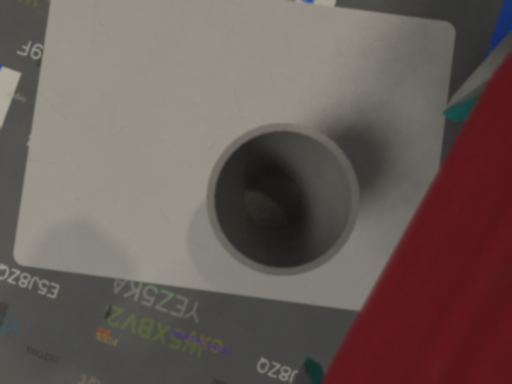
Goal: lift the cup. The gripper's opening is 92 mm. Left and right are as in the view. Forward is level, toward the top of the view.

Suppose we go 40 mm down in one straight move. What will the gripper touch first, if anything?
Nothing
